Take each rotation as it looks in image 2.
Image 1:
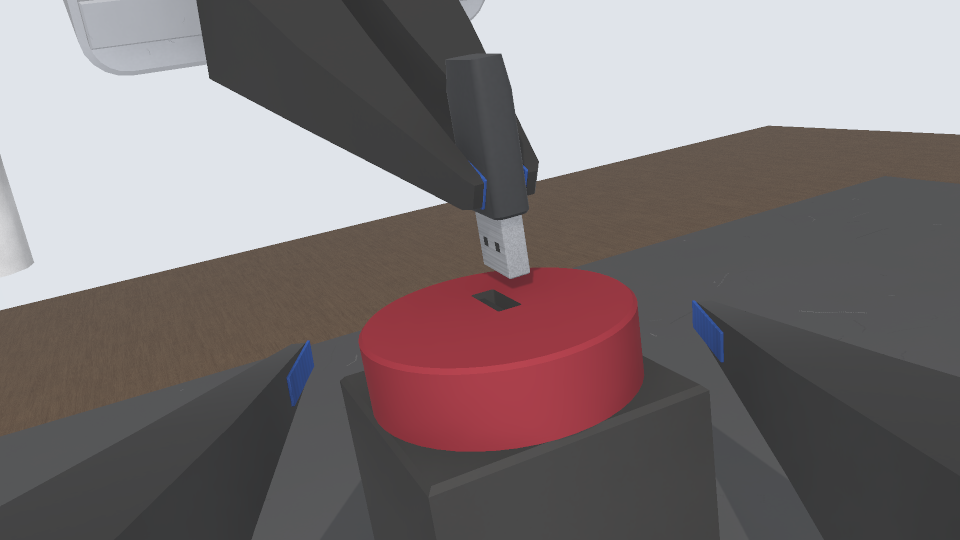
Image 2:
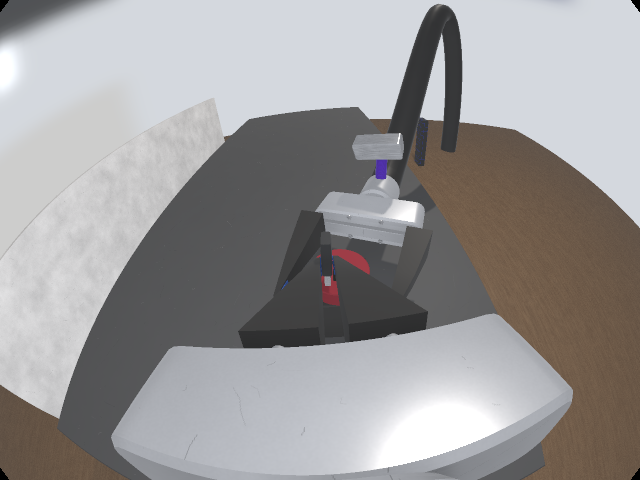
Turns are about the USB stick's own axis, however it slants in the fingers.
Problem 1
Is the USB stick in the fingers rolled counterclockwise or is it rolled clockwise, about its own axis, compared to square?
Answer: Clockwise
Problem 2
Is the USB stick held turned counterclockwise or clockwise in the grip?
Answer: Clockwise
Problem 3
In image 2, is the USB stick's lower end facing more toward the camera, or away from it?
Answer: Away
